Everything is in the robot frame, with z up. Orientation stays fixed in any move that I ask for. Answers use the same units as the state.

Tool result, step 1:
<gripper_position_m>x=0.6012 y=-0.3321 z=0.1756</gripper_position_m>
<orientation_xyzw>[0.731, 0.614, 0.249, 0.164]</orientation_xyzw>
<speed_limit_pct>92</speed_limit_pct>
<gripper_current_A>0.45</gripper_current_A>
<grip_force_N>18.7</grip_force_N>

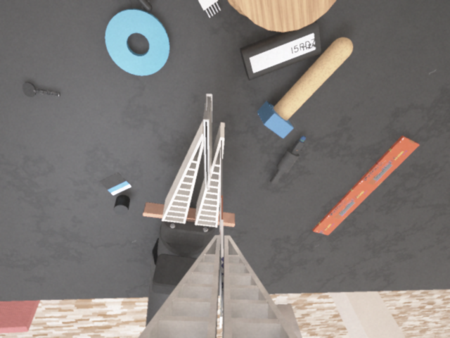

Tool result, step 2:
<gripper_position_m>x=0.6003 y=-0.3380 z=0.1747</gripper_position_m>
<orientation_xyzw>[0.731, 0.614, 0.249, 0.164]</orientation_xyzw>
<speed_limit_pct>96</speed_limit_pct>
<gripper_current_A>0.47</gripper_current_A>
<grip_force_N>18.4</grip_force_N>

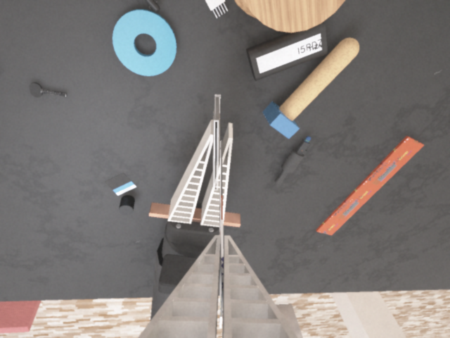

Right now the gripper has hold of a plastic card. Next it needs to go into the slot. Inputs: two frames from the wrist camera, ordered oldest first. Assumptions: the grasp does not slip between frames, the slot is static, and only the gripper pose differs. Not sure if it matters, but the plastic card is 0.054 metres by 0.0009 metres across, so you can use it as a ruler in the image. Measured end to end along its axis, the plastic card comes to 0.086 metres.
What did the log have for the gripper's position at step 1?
x=0.6012 y=-0.3321 z=0.1756

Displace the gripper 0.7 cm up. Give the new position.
x=0.6003 y=-0.3380 z=0.1817
